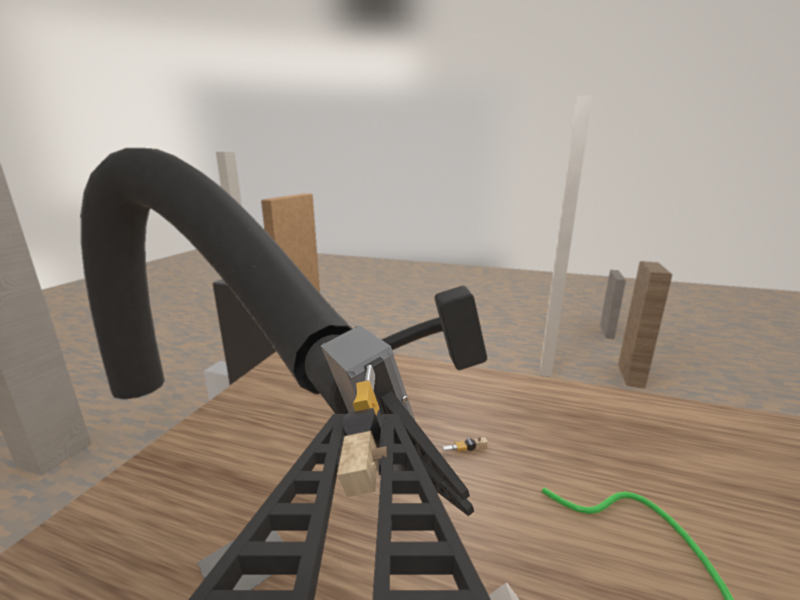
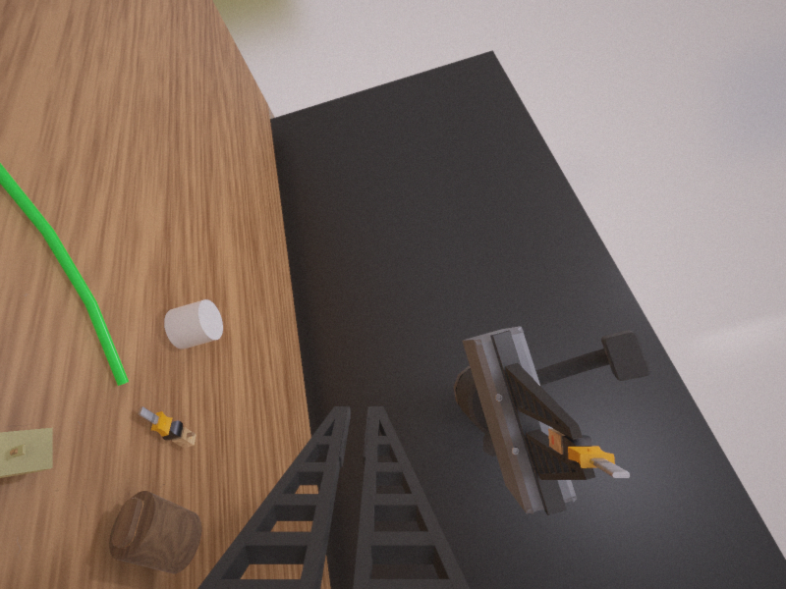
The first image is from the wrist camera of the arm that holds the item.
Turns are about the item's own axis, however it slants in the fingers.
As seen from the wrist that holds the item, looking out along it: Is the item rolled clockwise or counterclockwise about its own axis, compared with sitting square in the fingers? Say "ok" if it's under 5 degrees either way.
Counterclockwise
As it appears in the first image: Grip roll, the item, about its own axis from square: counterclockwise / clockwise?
Counterclockwise
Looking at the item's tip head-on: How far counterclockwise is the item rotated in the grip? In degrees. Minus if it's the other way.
-15
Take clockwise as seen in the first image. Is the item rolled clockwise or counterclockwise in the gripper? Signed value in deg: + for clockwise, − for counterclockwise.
-15
